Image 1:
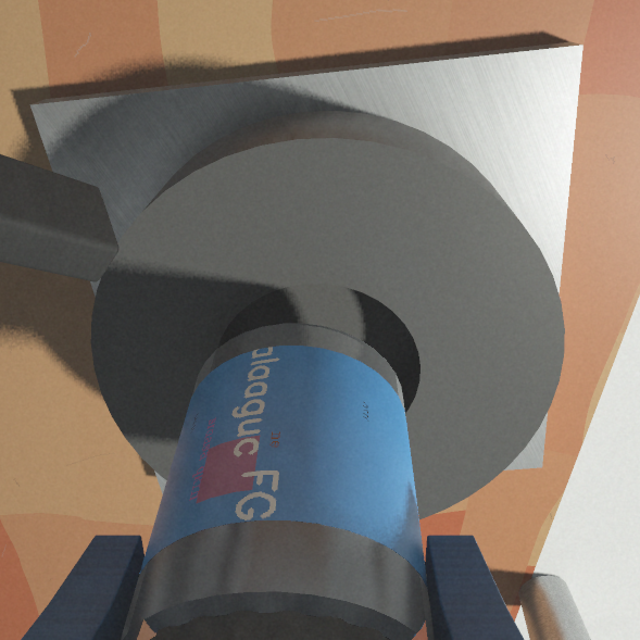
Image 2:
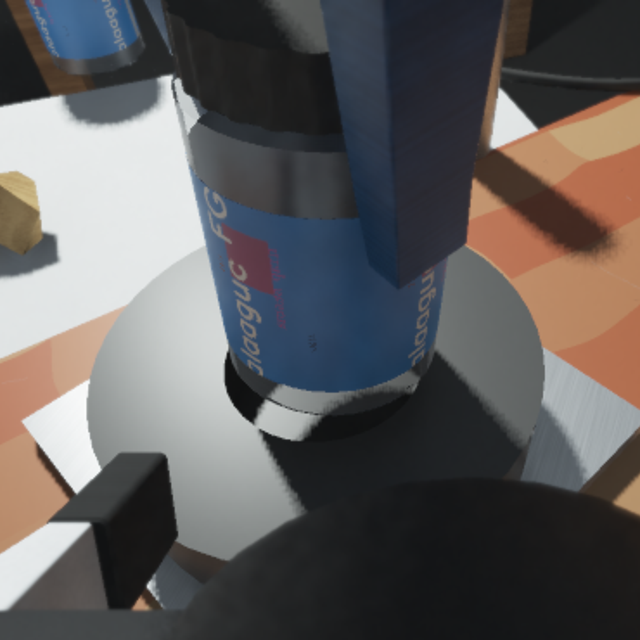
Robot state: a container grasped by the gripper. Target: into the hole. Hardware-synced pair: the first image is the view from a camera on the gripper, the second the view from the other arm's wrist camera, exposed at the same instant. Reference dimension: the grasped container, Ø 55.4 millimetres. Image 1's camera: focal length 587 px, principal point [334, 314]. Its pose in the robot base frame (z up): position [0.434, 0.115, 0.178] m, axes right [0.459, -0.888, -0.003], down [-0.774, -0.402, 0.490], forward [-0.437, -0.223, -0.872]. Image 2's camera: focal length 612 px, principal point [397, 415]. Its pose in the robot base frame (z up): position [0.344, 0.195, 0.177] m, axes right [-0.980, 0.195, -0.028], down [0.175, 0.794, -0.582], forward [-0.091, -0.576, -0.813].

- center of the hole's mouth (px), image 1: [317, 375]
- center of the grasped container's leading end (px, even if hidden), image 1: [299, 401]
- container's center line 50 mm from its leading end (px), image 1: [285, 577]
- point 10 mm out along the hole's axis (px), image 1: [316, 397]
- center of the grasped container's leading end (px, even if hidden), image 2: [333, 341]
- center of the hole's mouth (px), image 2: [323, 358]
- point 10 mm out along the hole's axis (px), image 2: [319, 334]
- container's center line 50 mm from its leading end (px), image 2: [327, 170]
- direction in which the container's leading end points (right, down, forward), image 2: [-0.05, 0.63, 0.77]
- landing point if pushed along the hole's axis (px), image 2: [337, 365]
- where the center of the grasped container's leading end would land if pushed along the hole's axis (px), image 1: [301, 380]

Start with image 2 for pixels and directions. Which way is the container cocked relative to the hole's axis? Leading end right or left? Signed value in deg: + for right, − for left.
-5

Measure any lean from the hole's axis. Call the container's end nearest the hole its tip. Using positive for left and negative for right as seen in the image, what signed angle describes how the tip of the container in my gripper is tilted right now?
5°

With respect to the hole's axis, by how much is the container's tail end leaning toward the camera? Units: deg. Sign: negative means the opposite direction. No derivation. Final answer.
-3

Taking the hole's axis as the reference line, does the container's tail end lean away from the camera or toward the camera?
away

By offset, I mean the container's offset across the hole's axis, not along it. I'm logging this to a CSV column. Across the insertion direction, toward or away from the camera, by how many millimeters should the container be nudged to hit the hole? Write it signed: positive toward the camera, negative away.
-3

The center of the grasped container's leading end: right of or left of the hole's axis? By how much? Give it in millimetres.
right, 4 mm

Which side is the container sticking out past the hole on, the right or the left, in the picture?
right
